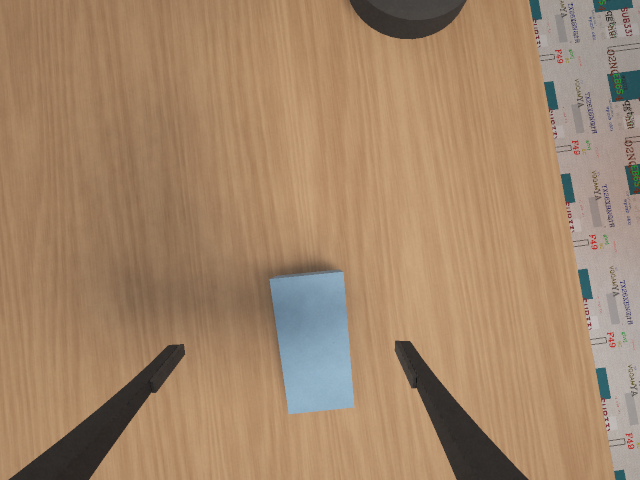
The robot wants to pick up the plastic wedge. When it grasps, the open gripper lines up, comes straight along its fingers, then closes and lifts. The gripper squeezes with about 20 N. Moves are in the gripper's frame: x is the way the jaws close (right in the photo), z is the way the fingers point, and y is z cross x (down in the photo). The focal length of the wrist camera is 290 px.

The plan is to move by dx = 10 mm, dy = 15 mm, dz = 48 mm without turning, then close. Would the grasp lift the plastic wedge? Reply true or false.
true

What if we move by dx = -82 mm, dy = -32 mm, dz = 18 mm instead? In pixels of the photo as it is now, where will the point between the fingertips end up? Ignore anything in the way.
(129, 273)

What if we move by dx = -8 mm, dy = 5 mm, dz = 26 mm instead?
(280, 328)
